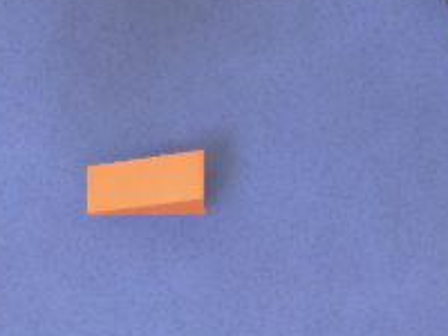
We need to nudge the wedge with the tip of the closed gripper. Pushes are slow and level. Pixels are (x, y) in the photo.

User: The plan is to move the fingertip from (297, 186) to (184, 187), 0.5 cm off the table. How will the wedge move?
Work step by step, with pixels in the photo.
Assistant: In the photo, it goes mostly left.
The center of mass is at (161, 185).
The push's line passes through the center of mass.
Pushing left, through the center of mass, slides it with almost no turn.
Answer: It slides along with almost no turn.
